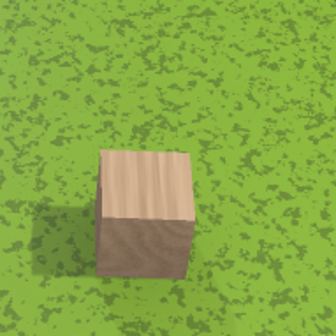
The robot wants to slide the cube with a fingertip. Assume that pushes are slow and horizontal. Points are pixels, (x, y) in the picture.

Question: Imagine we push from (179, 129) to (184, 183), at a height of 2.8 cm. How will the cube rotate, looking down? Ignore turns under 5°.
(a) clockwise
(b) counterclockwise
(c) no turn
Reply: a
